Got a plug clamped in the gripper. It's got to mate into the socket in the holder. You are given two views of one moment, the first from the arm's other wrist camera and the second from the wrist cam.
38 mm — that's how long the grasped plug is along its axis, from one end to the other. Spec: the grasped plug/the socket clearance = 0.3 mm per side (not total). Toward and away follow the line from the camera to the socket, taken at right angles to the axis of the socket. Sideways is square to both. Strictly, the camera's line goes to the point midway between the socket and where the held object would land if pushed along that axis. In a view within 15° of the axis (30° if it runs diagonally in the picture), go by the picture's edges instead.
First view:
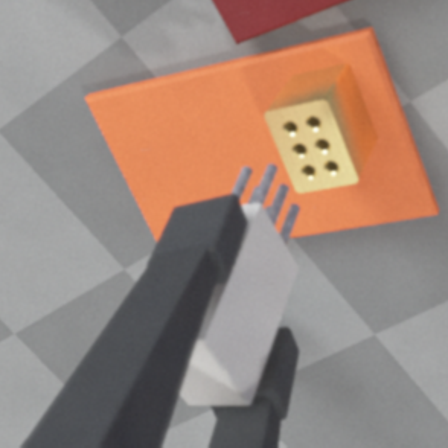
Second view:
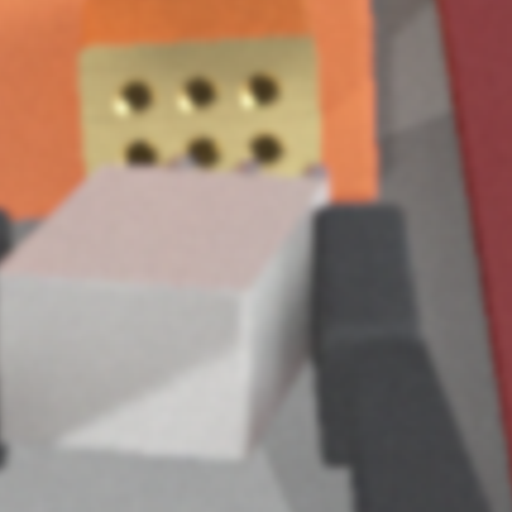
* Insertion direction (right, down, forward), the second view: [-0.01, -0.32, 0.95]

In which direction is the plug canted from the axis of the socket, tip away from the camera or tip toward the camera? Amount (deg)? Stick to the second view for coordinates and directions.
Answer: 4 degrees away

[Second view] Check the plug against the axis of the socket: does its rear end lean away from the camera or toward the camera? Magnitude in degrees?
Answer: 4 degrees toward
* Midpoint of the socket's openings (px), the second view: [201, 124]

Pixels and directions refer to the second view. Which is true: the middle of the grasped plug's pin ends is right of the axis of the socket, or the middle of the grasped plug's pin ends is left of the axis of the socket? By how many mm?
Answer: 3.2 mm right
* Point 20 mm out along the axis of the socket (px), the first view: [277, 203]
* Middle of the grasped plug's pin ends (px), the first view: [271, 188]
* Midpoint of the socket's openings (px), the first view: [311, 147]
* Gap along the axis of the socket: 20.0 mm
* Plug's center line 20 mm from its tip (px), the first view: [235, 277]
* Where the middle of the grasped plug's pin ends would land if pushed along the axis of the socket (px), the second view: [240, 122]
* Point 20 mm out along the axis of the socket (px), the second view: [205, 206]
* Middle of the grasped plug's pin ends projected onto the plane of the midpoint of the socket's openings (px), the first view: [305, 134]
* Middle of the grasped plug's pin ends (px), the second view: [247, 204]

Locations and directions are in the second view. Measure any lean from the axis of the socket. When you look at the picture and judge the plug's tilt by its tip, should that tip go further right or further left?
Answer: The tip should go further left.

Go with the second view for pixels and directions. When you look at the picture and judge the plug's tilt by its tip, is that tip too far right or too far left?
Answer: The tip is too far right.
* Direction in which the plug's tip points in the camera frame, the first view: [0.21, -0.65, 0.74]
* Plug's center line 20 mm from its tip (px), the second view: [186, 283]
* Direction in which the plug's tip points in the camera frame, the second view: [0.22, -0.26, 0.94]
